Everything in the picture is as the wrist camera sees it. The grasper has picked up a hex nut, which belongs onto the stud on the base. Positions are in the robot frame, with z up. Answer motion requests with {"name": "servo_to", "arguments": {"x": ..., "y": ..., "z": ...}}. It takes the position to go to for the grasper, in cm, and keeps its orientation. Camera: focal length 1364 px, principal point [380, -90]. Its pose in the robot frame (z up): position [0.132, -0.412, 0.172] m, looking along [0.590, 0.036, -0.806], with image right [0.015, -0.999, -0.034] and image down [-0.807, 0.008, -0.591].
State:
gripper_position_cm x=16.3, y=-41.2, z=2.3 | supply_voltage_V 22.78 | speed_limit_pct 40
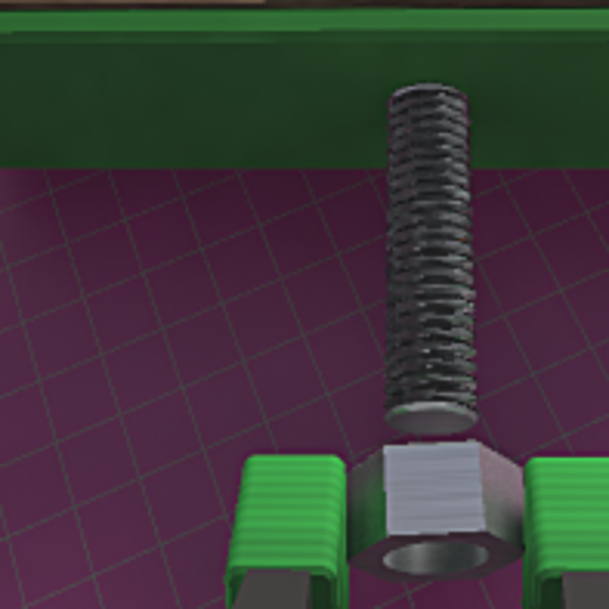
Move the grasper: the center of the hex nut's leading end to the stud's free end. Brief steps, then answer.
Now at x=16.3, y=-41.2, z=2.3
Move by x=0.4, y=0.0, z=0.3
x: 16.3 + 0.4 = 16.7
y: -41.2 + 0.0 = -41.2
z: 2.3 + 0.3 = 2.6
Answer: {"name": "servo_to", "arguments": {"x": 16.7, "y": -41.2, "z": 2.6}}
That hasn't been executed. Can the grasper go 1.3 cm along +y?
{"name": "servo_to", "arguments": {"x": 16.3, "y": -39.9, "z": 2.3}}
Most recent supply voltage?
22.78 V
